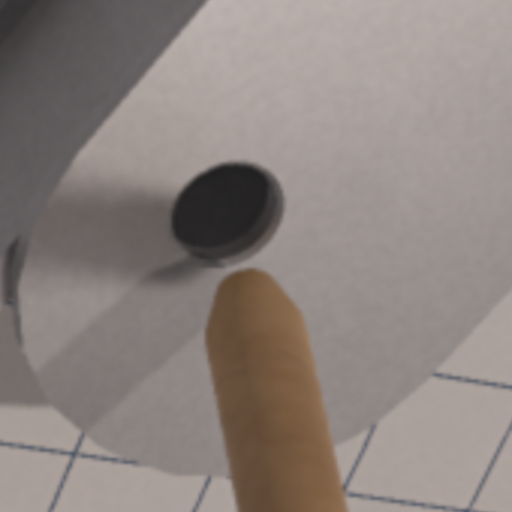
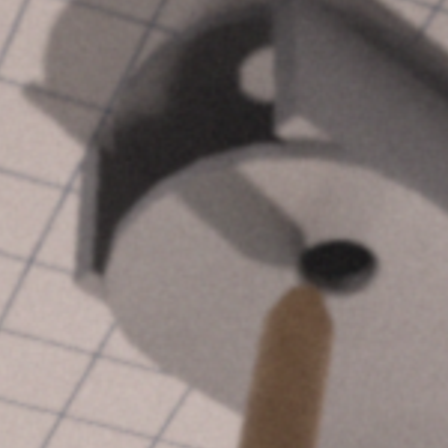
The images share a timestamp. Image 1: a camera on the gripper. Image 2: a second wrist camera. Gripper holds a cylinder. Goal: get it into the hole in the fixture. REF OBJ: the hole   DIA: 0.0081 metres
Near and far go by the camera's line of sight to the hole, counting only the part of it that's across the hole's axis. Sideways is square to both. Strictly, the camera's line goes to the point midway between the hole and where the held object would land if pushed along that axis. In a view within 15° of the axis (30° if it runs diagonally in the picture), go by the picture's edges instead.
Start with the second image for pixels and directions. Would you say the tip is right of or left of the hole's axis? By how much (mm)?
Left, 3.6 mm
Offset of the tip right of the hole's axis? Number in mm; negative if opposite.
-3.6
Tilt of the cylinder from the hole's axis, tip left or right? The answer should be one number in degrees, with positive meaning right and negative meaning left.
7
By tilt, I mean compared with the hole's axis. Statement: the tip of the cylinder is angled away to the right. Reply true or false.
true
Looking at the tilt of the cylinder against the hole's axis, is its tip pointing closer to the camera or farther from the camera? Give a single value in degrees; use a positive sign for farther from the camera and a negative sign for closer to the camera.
12
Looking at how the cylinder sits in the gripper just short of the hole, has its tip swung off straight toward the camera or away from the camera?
Its tip has swung 12° away from the camera.
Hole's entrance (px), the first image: (226, 215)
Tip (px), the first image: (246, 292)
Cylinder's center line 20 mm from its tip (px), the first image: (287, 490)
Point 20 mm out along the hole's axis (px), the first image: (325, 365)
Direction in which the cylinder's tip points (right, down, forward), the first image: [-0.08, -0.71, 0.70]
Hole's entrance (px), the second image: (337, 268)
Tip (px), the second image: (303, 302)
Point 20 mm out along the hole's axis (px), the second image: (345, 422)
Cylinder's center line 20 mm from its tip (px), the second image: (280, 430)
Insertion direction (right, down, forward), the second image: [0.04, -0.75, 0.66]
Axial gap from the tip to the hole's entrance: 4.8 mm
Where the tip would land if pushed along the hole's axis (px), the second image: (302, 267)
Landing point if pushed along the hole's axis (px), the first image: (224, 257)
